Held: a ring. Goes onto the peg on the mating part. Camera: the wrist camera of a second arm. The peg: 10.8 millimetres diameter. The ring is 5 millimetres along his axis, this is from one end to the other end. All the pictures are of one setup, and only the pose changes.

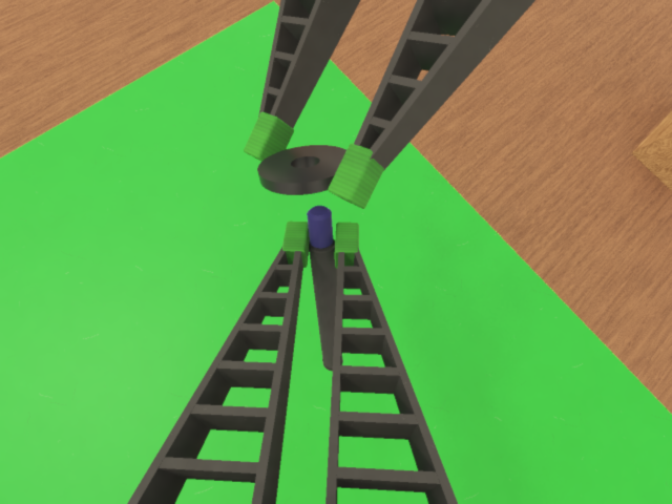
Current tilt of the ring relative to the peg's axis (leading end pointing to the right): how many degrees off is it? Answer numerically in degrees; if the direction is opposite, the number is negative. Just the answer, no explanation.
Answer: 2.0
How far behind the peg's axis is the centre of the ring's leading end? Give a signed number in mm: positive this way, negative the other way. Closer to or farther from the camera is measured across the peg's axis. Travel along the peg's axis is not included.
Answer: -2.4
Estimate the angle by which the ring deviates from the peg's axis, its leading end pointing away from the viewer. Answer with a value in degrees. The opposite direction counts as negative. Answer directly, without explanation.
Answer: -4.6
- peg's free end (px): (318, 210)

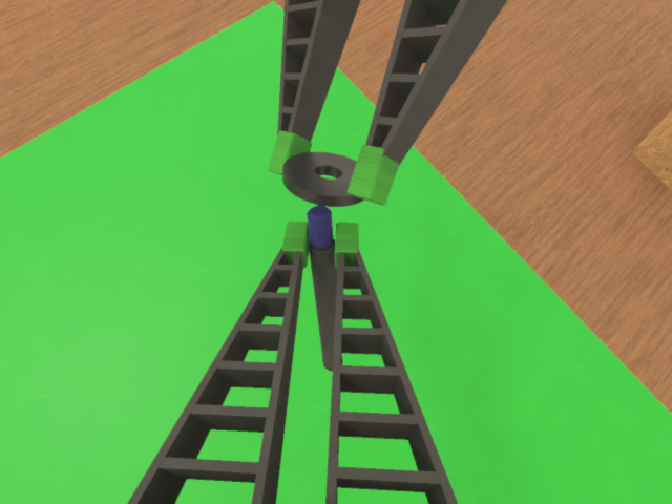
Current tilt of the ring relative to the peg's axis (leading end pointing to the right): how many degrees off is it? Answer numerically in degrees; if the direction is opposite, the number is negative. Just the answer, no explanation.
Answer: -11.4
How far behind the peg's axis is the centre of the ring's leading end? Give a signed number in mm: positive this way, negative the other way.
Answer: 1.6
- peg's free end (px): (318, 210)

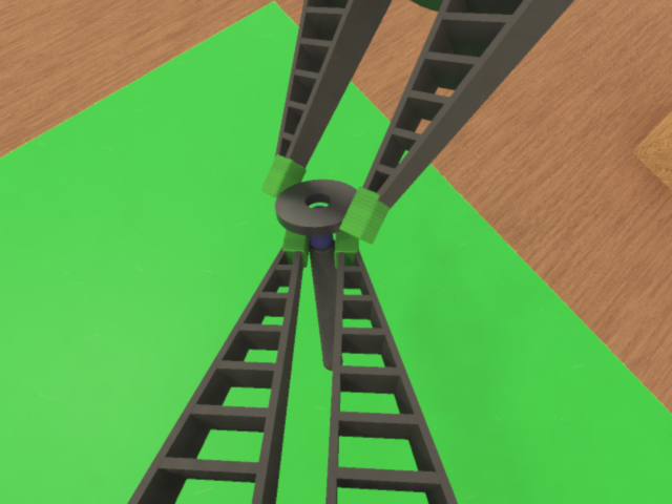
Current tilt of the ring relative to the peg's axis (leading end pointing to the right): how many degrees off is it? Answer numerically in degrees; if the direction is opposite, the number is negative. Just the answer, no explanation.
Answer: 0.0
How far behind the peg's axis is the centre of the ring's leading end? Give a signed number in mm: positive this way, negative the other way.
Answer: 0.0
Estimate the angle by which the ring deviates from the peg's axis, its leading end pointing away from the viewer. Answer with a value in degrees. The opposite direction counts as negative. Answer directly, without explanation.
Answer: 0.0
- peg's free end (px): (318, 210)

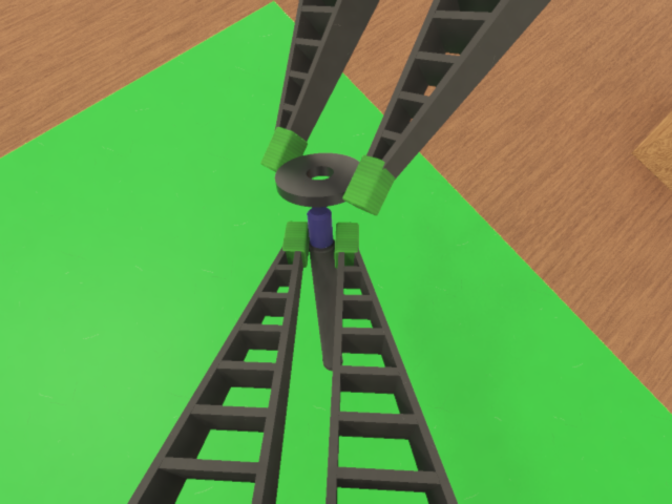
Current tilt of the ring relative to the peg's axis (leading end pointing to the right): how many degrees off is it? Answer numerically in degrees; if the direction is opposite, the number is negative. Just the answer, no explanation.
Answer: 0.0
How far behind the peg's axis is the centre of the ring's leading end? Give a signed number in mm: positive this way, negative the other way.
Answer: 2.1
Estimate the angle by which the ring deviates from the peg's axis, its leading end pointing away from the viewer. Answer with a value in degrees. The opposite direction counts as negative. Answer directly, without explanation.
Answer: 0.0
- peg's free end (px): (318, 210)

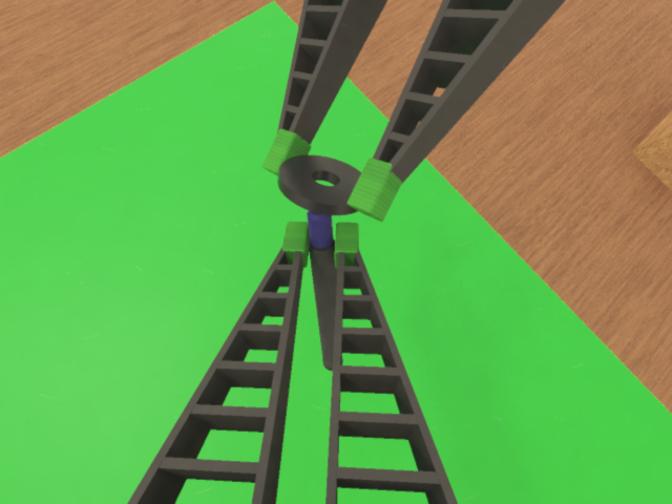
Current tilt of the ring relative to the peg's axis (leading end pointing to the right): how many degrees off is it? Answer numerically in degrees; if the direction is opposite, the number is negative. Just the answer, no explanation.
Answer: -15.6
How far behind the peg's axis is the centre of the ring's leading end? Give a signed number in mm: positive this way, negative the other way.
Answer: -3.9
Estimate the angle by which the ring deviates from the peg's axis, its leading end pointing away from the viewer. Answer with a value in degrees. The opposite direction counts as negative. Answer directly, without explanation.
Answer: 1.4
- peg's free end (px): (318, 210)

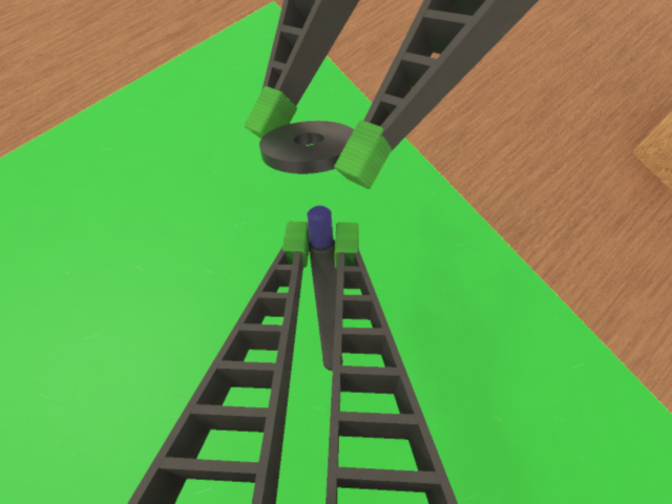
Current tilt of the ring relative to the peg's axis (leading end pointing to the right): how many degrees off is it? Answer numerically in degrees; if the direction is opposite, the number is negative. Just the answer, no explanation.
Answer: 0.0
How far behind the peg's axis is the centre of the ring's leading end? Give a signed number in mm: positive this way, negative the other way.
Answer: -0.8
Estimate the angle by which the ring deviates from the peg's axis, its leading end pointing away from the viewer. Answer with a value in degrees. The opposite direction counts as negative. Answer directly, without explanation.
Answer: 0.0
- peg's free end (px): (318, 210)

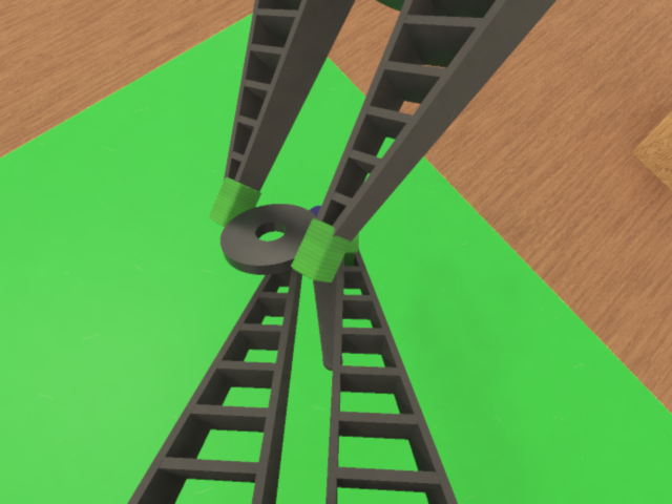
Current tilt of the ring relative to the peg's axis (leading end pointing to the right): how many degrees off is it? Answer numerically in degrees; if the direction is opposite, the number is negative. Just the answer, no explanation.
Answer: 0.0
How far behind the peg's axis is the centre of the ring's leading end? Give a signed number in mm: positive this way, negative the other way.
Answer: -19.8
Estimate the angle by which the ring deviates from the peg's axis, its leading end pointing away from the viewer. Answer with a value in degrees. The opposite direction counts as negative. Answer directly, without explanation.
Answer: 0.0
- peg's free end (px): (318, 210)

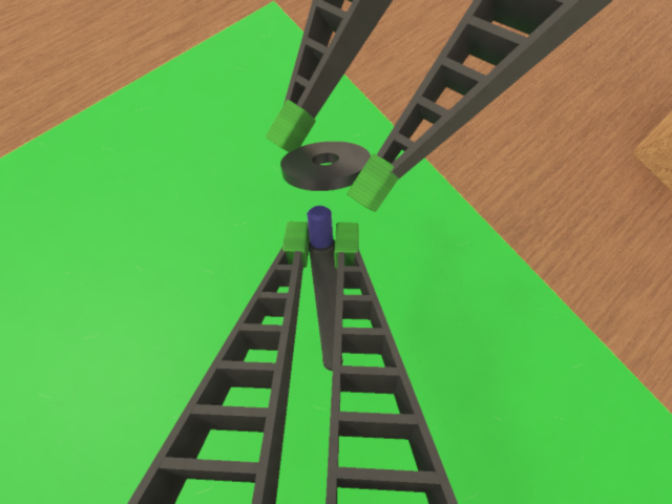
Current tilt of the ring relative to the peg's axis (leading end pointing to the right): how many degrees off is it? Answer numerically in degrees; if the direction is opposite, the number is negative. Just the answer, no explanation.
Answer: 1.1
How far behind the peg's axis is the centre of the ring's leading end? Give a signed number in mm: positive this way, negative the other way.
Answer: 5.5
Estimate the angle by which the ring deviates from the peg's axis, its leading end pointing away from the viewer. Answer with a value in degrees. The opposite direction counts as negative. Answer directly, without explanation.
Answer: -1.7
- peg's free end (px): (318, 210)
